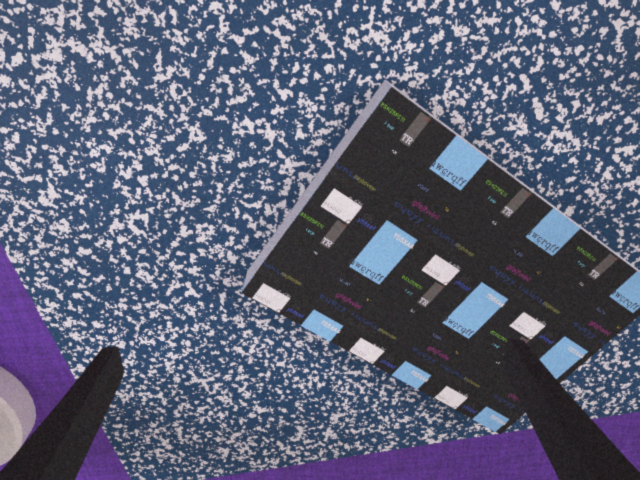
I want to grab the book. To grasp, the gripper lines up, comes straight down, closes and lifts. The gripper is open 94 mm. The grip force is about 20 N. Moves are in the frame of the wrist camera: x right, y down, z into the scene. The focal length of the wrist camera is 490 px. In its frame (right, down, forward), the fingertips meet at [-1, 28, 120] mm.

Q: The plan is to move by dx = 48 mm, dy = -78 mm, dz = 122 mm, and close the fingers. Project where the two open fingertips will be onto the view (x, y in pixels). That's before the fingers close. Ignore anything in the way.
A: [320, 140] and [510, 137]

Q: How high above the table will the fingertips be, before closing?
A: 17 mm

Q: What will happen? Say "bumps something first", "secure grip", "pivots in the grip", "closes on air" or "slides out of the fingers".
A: slides out of the fingers
